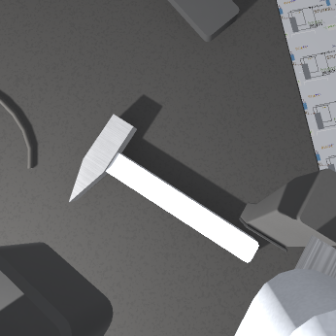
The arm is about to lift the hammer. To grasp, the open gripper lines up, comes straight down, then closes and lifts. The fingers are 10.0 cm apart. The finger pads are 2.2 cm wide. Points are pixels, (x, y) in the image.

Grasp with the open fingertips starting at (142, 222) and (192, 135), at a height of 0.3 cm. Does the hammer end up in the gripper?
Yes
